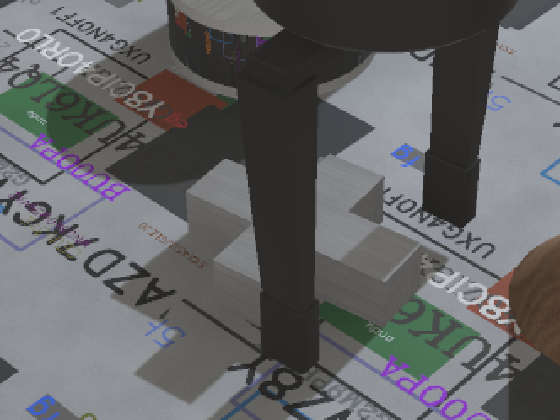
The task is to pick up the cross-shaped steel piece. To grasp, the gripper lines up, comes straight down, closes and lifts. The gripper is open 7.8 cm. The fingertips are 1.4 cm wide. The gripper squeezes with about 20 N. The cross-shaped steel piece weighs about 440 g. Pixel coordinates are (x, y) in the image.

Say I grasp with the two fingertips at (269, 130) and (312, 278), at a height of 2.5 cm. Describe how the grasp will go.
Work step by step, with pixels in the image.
Way in: clear.
Between the pads: nothing. They close 0.5 cm short of it.
Answer: The fingers miss it, and close on air.
